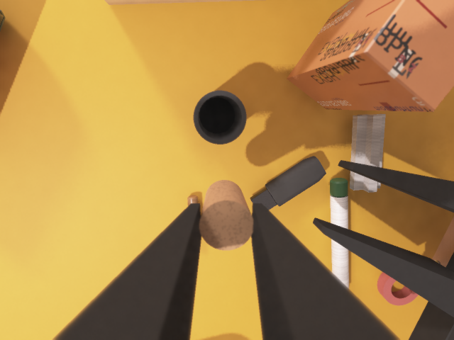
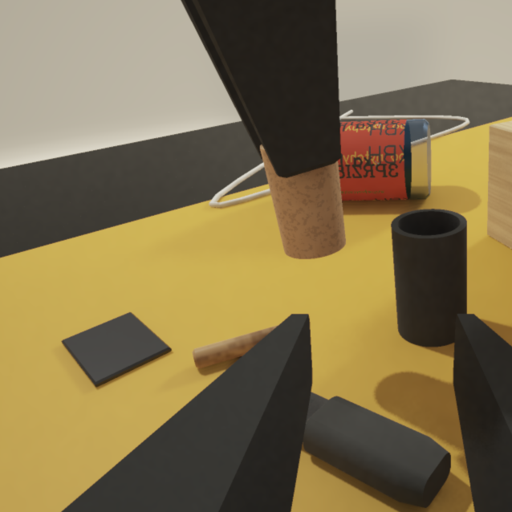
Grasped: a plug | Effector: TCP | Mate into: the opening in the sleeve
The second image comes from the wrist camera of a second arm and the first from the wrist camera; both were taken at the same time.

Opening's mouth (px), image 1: [220, 118]
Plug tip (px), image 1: [224, 197]
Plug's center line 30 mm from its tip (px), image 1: [226, 225]
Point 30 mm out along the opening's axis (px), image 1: [224, 121]
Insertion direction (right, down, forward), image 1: [-0.07, -0.22, 0.97]
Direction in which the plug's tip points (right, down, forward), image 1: [-0.04, -0.24, 0.97]
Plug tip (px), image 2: [315, 245]
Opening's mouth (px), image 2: [428, 222]
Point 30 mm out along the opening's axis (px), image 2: [425, 126]
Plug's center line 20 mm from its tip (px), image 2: [304, 179]
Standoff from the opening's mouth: 1.4 mm
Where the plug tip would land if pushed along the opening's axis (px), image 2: [315, 250]
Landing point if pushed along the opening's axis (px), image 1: [224, 197]

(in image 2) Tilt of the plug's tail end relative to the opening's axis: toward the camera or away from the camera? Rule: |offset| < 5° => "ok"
ok

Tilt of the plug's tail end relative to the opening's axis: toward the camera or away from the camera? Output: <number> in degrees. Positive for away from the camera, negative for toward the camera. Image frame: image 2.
2

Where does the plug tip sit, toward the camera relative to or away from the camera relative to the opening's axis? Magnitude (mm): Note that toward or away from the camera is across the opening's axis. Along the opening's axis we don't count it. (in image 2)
Toward, 13.7 mm

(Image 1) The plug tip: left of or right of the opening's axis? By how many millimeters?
Right, 1.7 mm

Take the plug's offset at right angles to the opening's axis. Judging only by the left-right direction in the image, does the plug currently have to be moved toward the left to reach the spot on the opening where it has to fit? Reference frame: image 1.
Yes
